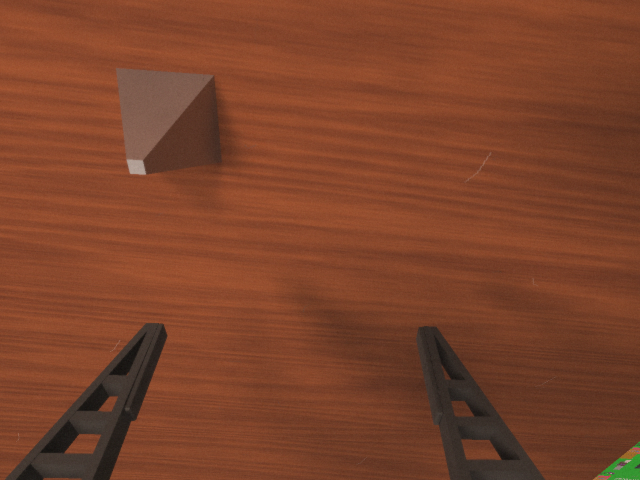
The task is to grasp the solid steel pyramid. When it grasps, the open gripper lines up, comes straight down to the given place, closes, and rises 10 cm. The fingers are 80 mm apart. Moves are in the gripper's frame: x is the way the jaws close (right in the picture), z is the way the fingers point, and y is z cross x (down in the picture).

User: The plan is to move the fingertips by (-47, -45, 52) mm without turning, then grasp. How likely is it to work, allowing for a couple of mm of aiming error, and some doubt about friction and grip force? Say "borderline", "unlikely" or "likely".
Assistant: likely
